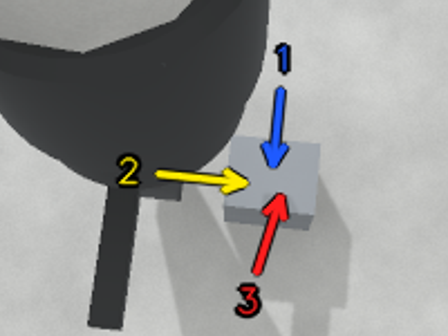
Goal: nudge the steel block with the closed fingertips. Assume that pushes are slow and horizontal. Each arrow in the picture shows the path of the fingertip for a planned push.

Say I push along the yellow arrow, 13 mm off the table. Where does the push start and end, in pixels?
From (158, 174) to (243, 182)

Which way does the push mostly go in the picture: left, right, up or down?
right

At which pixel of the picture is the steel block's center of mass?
(271, 184)

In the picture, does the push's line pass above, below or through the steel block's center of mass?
Through it

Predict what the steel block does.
It slides along with almost no turn.
